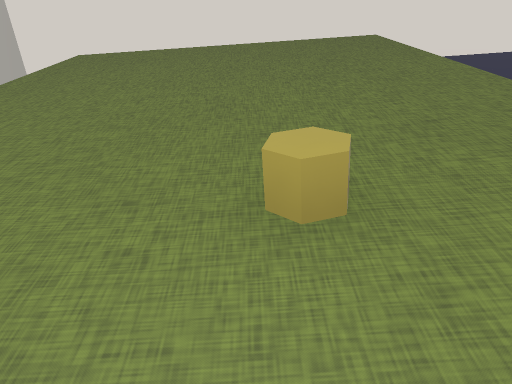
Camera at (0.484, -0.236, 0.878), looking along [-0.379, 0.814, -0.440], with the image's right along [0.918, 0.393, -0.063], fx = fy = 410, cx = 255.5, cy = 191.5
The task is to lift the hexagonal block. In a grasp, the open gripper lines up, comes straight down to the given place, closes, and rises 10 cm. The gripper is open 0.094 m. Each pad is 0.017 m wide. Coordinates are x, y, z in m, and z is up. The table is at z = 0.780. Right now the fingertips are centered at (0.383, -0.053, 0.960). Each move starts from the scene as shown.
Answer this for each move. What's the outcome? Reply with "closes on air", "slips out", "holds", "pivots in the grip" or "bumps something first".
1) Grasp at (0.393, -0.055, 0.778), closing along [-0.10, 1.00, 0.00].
bumps something first
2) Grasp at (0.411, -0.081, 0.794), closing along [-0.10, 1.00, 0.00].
slips out
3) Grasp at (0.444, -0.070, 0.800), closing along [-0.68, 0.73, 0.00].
holds
